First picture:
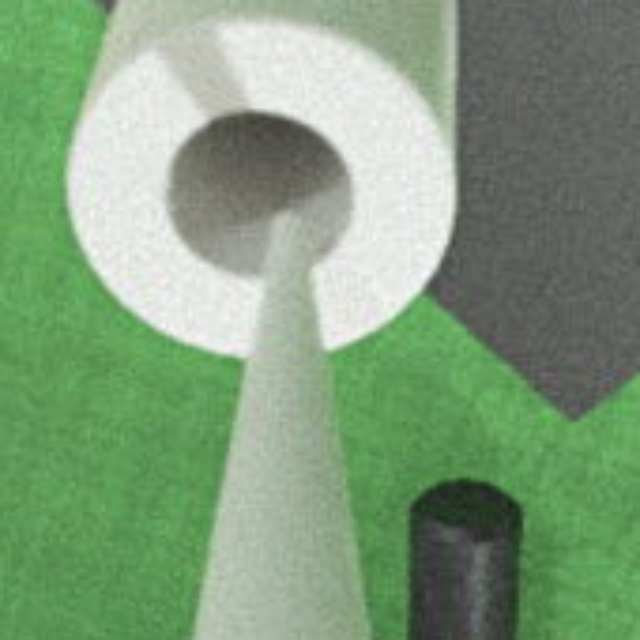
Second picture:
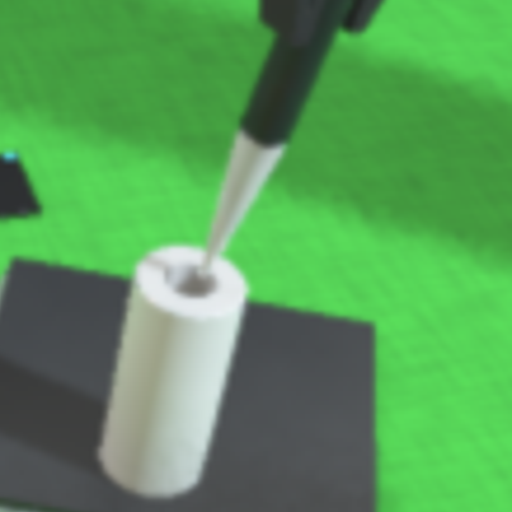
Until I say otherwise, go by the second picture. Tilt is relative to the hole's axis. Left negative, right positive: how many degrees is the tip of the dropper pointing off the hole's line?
-8°
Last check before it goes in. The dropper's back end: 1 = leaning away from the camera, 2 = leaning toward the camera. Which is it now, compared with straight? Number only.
2
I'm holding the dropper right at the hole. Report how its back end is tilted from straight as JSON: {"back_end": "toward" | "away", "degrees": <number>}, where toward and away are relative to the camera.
{"back_end": "toward", "degrees": 4}
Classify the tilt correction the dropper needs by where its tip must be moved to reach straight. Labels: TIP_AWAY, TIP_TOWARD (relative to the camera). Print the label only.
TIP_TOWARD
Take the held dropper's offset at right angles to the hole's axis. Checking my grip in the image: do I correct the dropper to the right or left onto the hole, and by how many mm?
Left, 2.2 mm
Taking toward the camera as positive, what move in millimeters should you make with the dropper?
0.8 mm
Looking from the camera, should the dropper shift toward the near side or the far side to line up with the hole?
Near side
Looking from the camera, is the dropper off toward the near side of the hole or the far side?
Far side
